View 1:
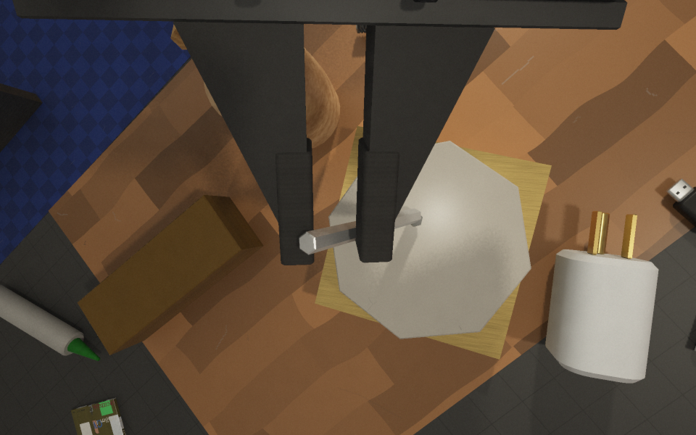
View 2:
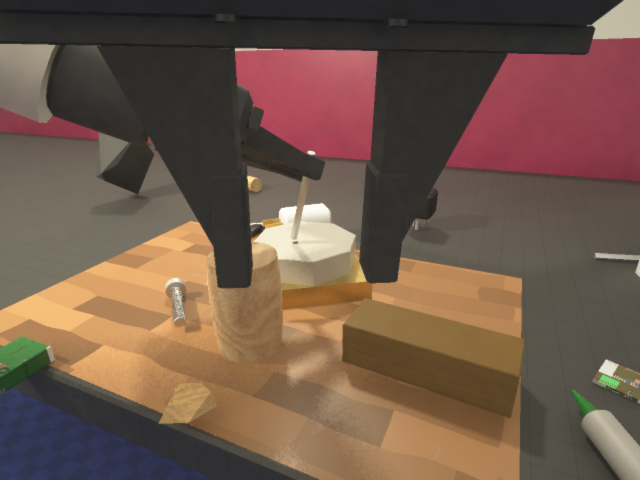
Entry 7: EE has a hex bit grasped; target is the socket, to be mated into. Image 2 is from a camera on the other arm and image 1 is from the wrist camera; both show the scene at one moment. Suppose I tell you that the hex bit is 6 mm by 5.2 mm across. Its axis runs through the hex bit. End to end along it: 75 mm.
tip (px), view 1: x=415, y=215
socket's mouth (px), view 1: x=415, y=219
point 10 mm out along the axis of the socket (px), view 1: x=413, y=219
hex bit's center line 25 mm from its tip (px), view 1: x=389, y=222
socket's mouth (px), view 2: x=296, y=242
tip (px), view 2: x=293, y=238
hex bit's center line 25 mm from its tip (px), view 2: x=299, y=212
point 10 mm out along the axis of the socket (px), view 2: x=295, y=230
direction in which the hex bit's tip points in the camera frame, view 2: [-0.20, 0.78, 0.60]
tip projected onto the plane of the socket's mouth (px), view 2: x=293, y=242
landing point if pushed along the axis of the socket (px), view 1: x=415, y=215

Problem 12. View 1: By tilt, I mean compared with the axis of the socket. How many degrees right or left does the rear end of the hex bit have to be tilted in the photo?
18° right.

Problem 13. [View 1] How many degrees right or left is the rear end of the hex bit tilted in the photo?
18° left.

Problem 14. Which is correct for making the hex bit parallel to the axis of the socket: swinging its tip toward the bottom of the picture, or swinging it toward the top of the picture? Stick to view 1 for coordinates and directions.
down

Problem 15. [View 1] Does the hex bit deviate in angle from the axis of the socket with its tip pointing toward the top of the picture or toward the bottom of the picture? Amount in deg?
up, 5°

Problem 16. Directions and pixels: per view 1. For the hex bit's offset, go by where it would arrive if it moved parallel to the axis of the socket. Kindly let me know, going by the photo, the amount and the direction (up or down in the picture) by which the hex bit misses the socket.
Up, 2 mm

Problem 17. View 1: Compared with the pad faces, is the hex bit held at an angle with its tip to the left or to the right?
right

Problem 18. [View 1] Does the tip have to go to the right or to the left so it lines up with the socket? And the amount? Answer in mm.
0 mm

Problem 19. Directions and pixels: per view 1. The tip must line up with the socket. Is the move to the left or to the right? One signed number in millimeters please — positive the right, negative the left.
0

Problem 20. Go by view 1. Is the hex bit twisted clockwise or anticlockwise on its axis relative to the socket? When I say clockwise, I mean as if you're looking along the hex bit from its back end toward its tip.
anticlockwise

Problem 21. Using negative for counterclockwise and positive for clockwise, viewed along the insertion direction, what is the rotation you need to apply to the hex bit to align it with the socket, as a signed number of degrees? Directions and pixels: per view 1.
+16°

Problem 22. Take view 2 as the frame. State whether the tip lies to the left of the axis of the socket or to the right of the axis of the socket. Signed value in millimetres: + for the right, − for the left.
-2

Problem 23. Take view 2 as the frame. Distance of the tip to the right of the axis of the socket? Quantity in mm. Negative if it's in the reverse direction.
-2
